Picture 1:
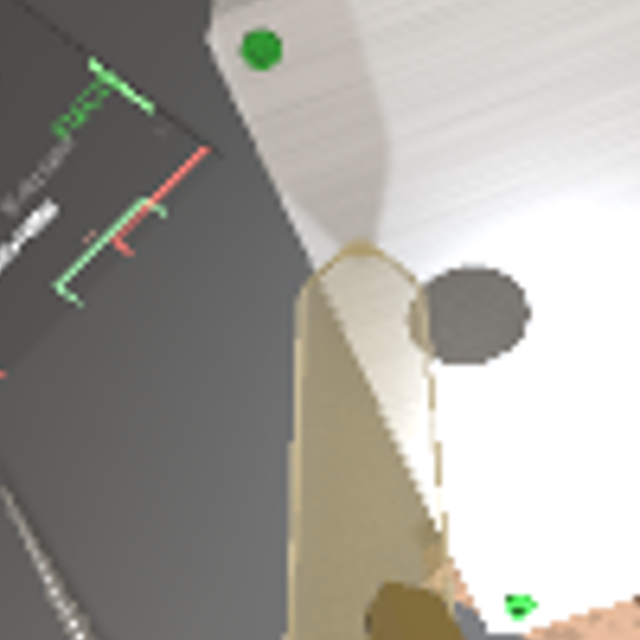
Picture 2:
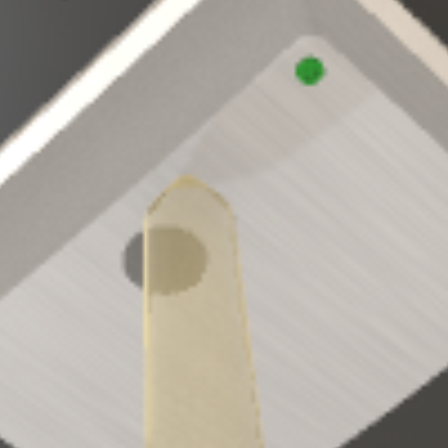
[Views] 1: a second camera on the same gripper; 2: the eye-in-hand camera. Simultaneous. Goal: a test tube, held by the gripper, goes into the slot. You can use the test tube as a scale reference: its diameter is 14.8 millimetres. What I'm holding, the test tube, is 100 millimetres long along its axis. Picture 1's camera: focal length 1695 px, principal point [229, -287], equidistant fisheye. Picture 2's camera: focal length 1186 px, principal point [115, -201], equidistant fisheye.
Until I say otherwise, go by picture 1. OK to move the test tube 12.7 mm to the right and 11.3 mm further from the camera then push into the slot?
Yes. It's already straight, so go ahead.
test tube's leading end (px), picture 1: [359, 251]
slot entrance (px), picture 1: [469, 317]
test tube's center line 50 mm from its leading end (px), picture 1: [368, 512]
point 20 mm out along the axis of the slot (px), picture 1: [481, 412]
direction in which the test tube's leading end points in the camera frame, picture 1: [0.05, -0.22, 0.97]
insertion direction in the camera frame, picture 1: [0.05, -0.23, 0.97]
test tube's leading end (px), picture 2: [186, 183]
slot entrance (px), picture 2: [165, 260]
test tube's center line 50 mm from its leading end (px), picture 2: [198, 364]
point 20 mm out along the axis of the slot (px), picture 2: [166, 327]
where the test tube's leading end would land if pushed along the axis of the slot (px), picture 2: [186, 182]
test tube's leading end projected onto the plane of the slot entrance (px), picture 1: [359, 250]
